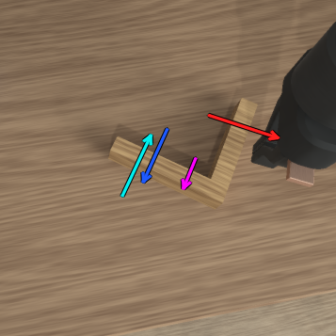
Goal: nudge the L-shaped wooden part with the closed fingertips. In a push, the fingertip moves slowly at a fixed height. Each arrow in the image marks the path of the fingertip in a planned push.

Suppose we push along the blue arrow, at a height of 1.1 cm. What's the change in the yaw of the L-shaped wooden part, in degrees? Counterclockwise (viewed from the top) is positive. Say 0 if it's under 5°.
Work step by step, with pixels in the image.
The push goes from (167, 129) to (143, 181).
In the image, it goes mostly down.
The center of mass is at (196, 159).
The push's line passes left of the center of mass.
Pushing down, left of the center of mass, turns it counterclockwise.
Answer: 21
